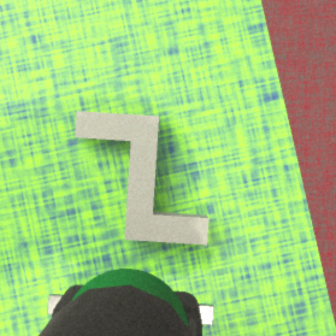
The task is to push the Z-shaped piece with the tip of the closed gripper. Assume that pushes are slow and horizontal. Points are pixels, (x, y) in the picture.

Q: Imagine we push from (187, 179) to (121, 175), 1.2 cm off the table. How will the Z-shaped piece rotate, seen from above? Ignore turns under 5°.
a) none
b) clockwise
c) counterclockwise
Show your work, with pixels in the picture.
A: In the picture, it goes mostly left.
The center of mass is at (142, 177).
The push's line passes through the center of mass.
Pushing left, through the center of mass, slides it with almost no turn.
Answer: a
